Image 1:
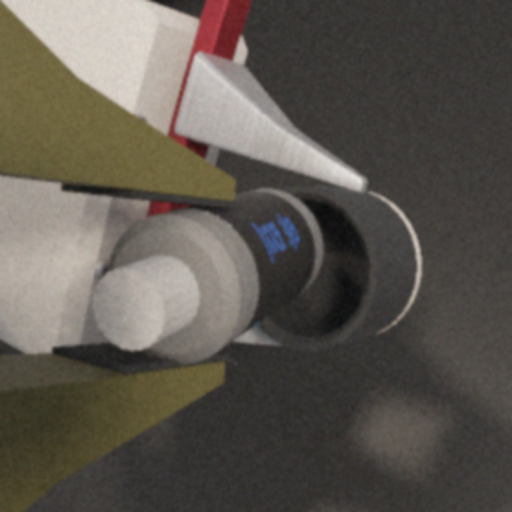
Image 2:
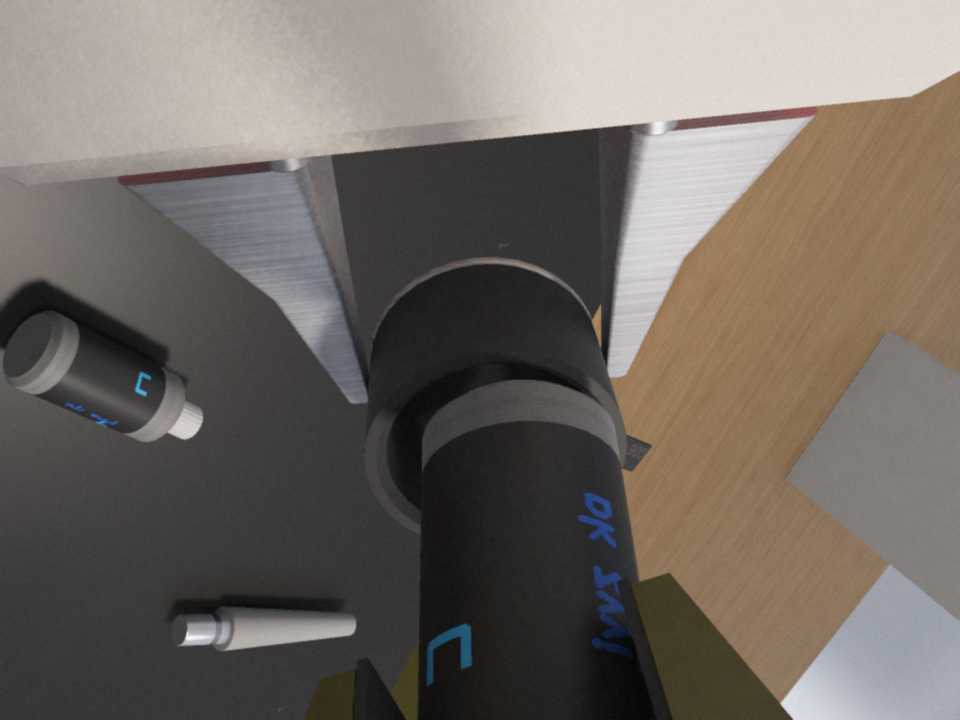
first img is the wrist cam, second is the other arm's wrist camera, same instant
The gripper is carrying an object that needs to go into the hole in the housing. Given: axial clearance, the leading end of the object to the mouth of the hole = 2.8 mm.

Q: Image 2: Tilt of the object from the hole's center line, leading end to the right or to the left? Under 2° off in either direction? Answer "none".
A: right
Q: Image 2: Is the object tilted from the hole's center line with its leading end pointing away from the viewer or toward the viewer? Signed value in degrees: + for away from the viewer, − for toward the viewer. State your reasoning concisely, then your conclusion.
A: If it were straight, the object would be seen about 40° from end-on
It's seen about 54° from end-on
Its back end leans 54 - 40 = 14° away from the viewer, so its leading end points toward the viewer
Final answer: -14
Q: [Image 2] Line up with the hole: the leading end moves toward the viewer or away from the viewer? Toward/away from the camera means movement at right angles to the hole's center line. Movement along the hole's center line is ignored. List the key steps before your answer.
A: Image 2: leading end at [517, 429], hole at [496, 458]
Image 1: leading end at [271, 244], hole at [302, 268]
Let g be the gap along the axis, d the offset away from image 2's camera, and s the offset to the right in image 2
s ≈ 3.2 mm
In image 2 it looks -3.2 mm out along the axis: 0.67 g + 0.74 d - 0.02 s = -3.2
In image 1 it looks 5.8 mm out along the axis: 0.5 g - 0.8 d - 0.32 s = 5.8
Solving: g = 2.8 mm, d = -6.8 mm
Final answer: away
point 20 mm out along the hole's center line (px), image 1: [248, 273]
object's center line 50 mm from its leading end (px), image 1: [163, 293]
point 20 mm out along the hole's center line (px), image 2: [510, 578]
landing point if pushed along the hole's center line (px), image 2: [515, 415]
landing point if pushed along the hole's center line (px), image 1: [278, 244]
